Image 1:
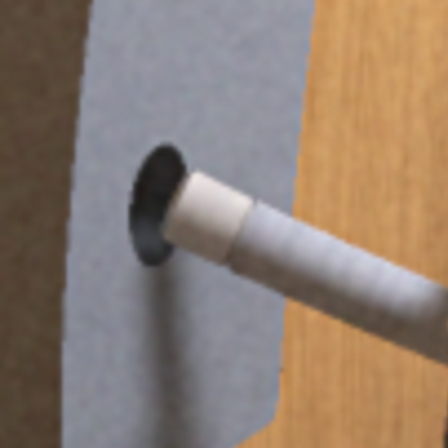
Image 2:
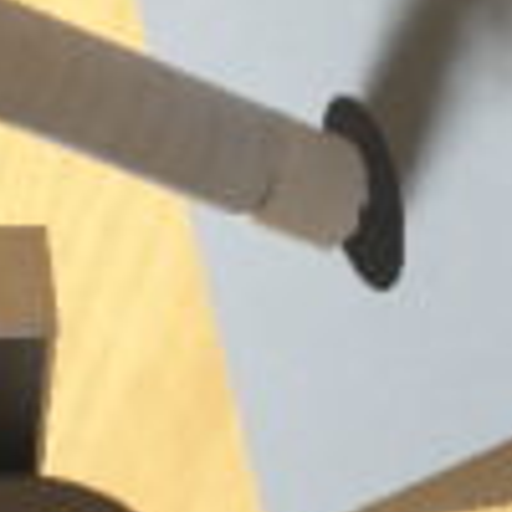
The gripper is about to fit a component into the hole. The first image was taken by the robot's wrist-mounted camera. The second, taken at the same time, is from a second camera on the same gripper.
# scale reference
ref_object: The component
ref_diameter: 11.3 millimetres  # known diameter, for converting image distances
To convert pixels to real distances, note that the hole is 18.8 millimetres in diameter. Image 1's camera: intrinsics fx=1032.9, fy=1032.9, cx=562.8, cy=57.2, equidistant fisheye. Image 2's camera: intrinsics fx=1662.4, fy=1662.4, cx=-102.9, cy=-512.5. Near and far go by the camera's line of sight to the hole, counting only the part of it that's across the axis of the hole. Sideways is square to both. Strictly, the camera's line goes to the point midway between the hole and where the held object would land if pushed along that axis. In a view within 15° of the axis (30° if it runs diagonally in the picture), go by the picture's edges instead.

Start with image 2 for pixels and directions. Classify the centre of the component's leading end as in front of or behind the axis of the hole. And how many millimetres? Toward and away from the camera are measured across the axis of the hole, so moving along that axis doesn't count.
Behind, 0.7 mm

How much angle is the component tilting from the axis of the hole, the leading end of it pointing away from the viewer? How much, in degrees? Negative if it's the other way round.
15
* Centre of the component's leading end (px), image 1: (173, 202)
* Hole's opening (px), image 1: (160, 205)
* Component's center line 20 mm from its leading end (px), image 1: (293, 259)
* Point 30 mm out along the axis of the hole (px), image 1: (346, 234)
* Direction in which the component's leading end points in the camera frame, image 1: [-0.88, -0.44, -0.21]
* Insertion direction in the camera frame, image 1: [-0.99, -0.09, 0.12]
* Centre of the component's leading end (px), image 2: (337, 198)
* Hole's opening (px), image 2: (360, 191)
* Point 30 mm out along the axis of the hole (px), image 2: (77, 228)
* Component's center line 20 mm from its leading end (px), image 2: (172, 129)
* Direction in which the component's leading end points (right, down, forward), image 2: [0.88, 0.43, 0.21]
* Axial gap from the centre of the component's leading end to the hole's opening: 2.3 mm
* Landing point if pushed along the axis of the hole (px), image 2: (358, 195)
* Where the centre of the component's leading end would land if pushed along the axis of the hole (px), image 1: (160, 200)

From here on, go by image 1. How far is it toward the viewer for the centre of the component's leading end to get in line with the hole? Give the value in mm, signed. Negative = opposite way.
-0.3
